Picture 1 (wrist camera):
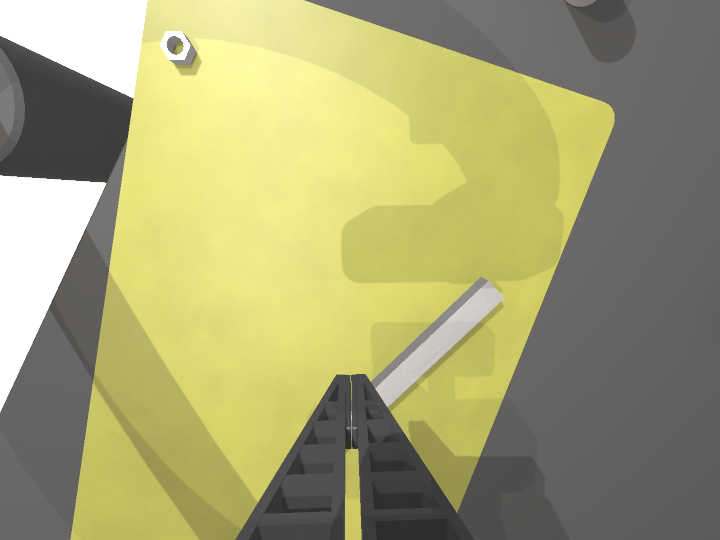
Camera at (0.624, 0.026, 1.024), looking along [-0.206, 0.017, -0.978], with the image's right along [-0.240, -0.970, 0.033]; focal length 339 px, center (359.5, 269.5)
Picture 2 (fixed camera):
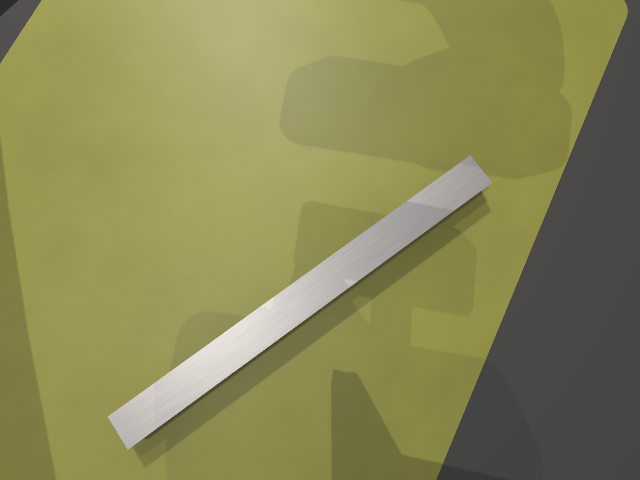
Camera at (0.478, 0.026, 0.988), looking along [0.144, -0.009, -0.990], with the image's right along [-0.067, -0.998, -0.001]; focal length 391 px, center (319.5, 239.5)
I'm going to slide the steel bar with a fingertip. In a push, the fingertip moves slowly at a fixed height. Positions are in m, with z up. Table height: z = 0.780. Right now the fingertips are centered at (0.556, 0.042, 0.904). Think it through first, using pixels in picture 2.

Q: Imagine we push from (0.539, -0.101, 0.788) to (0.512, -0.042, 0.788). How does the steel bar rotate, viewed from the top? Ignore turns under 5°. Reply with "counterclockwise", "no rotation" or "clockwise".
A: Center of mass: (308, 294)
Path: (549, 164) to (445, 221)
The line of the push goes through the center of mass.
That leaves almost no lever to turn it.
Answer: no rotation
